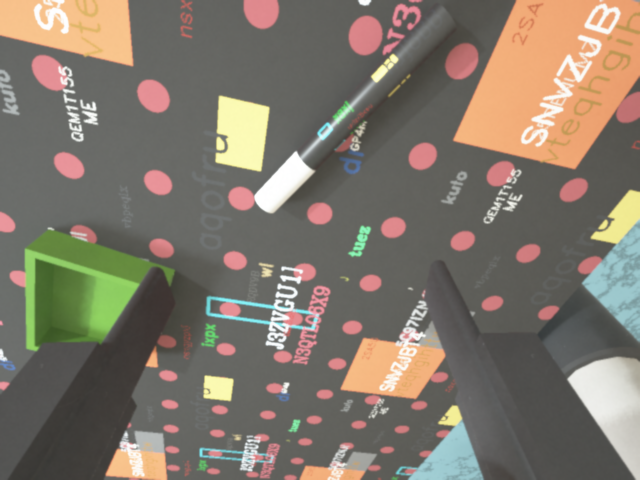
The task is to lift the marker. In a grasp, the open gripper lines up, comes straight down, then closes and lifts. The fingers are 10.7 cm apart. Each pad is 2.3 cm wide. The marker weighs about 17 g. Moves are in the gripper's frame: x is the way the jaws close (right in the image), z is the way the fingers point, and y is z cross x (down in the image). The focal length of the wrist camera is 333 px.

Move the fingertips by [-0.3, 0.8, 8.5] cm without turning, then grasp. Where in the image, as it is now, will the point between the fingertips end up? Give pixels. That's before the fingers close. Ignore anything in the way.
[300, 204]

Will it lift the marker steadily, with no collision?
No.

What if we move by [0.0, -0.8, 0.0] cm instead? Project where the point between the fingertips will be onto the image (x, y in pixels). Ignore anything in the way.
[297, 270]

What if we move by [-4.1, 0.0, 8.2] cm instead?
[237, 196]

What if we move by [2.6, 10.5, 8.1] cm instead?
[343, 313]

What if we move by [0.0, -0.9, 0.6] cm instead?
[297, 259]

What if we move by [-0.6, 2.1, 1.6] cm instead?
[289, 293]

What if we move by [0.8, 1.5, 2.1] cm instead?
[319, 277]

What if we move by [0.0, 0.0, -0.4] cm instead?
[297, 290]

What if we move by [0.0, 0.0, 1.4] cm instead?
[299, 262]
